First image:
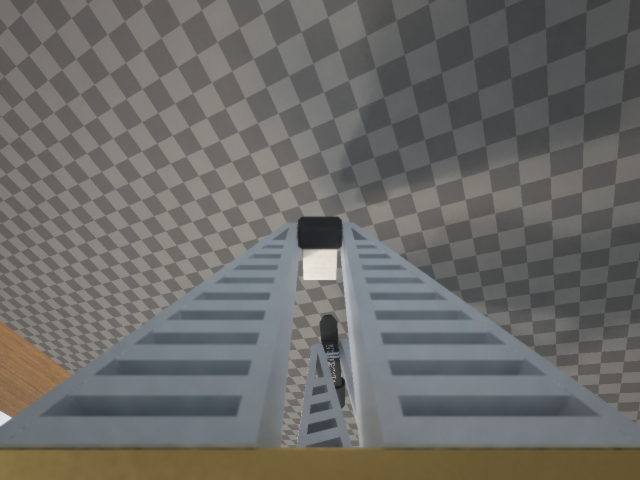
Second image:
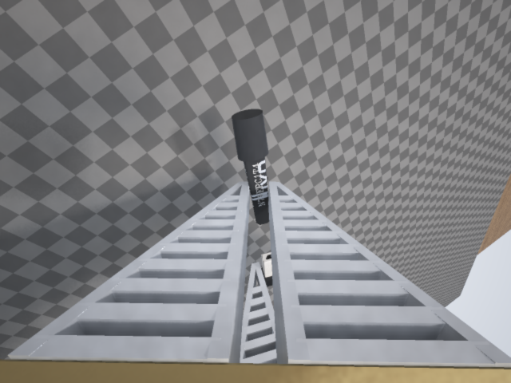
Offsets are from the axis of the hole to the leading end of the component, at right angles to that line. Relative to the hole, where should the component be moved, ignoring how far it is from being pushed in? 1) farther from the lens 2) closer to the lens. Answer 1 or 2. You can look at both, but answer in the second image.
2
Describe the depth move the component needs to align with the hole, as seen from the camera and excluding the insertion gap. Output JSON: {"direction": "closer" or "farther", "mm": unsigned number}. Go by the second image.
{"direction": "closer", "mm": 2.0}
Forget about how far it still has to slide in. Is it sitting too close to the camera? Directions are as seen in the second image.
No
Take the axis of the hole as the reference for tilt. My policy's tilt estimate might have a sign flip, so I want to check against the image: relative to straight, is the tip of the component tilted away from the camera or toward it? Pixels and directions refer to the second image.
The tip is tilted away from the camera.
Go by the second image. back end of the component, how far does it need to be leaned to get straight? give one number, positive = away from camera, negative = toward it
+7°
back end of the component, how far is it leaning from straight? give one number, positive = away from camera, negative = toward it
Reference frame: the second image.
-7°
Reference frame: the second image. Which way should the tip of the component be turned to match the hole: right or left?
Left
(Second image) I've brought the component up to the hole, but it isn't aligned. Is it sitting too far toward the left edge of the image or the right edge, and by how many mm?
The left edge, 4.1 mm
